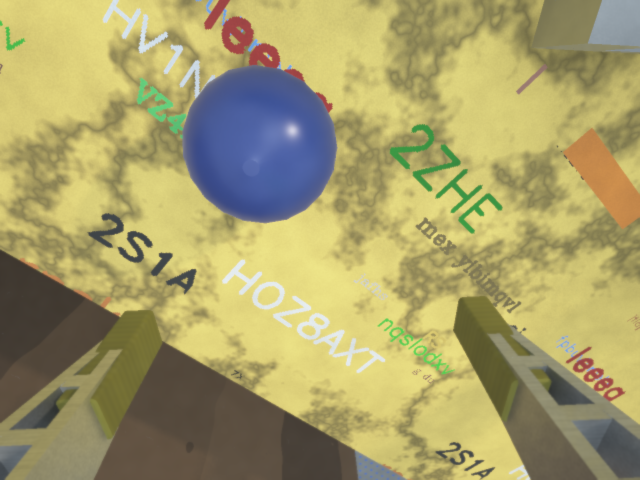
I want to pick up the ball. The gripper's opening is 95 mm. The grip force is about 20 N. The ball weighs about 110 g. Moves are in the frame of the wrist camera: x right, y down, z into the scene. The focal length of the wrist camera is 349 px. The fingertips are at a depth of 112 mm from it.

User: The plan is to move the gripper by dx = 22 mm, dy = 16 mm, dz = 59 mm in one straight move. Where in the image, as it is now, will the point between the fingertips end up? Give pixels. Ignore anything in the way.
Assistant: (356, 325)

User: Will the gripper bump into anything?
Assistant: No.

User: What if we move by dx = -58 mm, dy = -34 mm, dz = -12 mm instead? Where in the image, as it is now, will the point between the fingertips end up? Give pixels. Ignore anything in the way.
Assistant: (102, 212)

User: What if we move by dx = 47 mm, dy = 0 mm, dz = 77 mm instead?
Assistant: (399, 287)

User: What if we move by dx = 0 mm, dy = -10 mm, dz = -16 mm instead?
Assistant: (305, 299)

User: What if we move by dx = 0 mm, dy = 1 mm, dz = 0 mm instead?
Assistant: (307, 322)
